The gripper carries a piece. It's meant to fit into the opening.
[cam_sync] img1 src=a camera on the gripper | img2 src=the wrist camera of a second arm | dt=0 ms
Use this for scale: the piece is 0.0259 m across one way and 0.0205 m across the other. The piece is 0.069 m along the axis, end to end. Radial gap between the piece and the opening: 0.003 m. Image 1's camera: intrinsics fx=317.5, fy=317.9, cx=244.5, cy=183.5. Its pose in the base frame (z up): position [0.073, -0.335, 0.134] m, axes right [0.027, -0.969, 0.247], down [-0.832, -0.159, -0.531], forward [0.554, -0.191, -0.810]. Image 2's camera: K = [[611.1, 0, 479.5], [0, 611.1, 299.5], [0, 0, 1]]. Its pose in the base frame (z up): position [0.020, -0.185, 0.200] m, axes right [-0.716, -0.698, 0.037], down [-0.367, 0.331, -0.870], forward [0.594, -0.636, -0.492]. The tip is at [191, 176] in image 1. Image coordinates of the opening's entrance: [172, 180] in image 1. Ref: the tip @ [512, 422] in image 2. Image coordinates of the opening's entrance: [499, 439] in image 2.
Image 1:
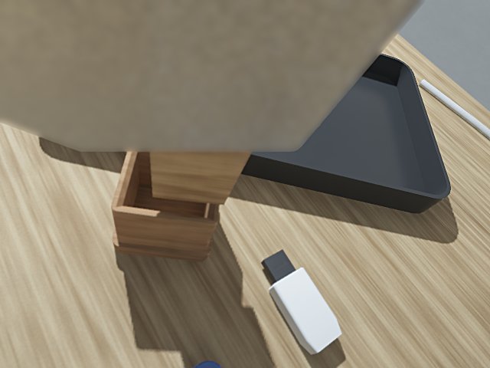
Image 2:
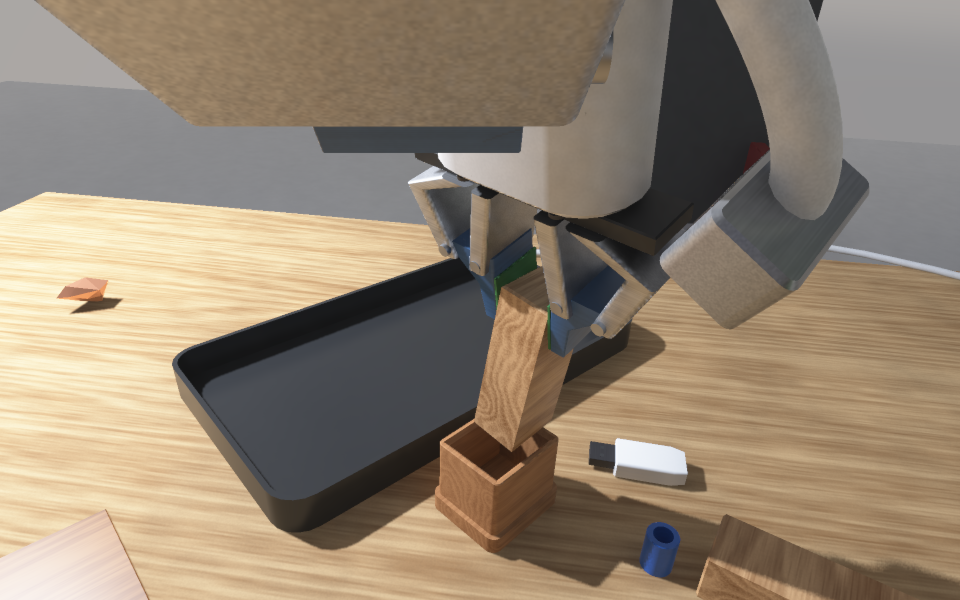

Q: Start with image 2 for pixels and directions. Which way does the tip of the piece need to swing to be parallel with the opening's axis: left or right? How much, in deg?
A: Right, 7 degrees
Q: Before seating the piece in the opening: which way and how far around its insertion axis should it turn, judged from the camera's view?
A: clockwise 2°
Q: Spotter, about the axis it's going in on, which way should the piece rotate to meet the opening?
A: Clockwise
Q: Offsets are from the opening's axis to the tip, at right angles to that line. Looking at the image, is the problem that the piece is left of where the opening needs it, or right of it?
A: It's right of it.
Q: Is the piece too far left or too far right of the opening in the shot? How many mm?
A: Right, 4.8 mm
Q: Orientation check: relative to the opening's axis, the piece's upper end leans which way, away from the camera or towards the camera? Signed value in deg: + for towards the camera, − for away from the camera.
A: 6
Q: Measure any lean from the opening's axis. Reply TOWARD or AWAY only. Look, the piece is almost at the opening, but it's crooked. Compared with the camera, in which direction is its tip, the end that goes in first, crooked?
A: AWAY
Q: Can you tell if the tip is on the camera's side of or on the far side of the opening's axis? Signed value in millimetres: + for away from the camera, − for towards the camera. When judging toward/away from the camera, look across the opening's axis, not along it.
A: 5.2
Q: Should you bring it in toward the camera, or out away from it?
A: In toward the camera
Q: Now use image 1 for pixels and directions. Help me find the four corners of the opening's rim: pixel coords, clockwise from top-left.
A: [137, 147], [215, 160], [209, 216], [122, 203]
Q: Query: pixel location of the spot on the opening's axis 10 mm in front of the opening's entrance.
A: [174, 165]
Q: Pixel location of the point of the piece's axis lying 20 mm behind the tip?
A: [196, 151]
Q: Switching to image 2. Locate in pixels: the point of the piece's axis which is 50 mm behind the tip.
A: [536, 329]
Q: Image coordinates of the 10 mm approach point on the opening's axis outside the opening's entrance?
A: [501, 421]
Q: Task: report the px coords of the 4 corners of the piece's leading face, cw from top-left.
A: [476, 423], [514, 396], [548, 421], [511, 451]
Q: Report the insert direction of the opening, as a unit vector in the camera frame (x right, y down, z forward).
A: [-0.04, 0.87, 0.49]
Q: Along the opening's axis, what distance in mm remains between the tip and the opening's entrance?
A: 5.4 mm
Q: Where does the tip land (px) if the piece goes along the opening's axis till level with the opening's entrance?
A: [512, 432]
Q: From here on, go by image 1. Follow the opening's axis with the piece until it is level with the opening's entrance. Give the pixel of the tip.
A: [190, 184]
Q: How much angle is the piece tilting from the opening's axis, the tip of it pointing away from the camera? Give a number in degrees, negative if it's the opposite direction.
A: 9
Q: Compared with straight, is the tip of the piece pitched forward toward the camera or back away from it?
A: The tip is pitched back away from the camera.
